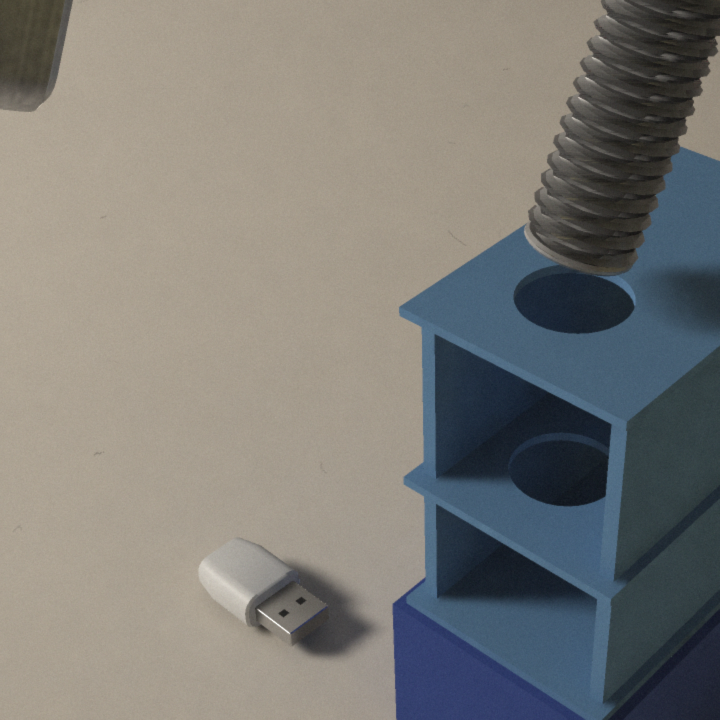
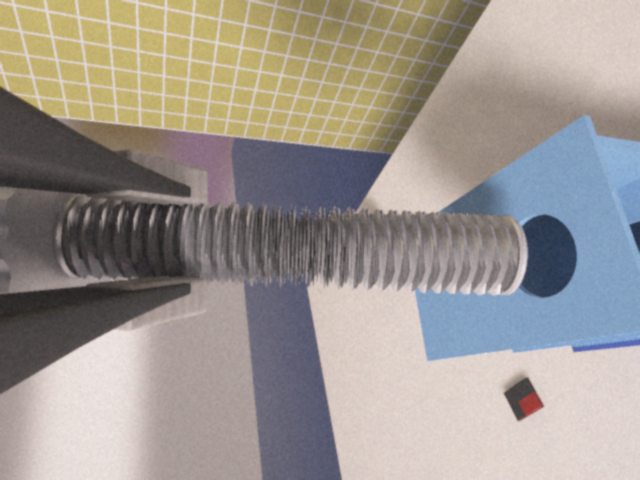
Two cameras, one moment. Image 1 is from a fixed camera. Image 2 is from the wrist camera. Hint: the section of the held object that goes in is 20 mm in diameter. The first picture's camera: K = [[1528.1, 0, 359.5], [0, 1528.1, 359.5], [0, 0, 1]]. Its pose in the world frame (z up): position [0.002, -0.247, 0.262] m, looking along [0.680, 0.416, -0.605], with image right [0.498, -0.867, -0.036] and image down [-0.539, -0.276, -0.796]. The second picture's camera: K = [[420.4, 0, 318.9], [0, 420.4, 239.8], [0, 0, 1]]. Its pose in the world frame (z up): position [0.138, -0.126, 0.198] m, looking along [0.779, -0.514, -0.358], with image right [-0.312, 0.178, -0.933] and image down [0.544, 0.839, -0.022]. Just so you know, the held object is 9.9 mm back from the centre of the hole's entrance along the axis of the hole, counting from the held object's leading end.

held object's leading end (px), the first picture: [577, 249]
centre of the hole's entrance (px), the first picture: [574, 297]
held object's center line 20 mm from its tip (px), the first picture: [617, 141]
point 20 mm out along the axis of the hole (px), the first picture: [580, 198]
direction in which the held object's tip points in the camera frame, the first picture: [-0.25, 0.84, 0.49]
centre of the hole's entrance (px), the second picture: [538, 255]
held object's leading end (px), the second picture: [507, 255]
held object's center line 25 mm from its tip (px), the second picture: [405, 250]
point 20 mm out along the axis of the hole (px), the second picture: [474, 254]
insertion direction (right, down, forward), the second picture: [0.93, 0.02, 0.36]
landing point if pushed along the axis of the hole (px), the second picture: [537, 255]
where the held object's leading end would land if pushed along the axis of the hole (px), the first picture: [574, 297]
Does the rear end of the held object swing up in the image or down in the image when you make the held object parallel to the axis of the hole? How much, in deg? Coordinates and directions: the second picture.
down, 2°
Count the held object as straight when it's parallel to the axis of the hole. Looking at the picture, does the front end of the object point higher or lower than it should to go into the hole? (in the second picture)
lower
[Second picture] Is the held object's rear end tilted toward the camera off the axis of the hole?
no
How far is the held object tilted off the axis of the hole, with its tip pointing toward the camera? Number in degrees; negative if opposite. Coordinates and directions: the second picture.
18
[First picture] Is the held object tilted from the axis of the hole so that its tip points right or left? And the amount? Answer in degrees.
left, 15°
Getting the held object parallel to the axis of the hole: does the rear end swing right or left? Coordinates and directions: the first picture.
left
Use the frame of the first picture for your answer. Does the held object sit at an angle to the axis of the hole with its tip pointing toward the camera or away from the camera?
toward
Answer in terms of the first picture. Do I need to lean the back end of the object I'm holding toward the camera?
Yes.
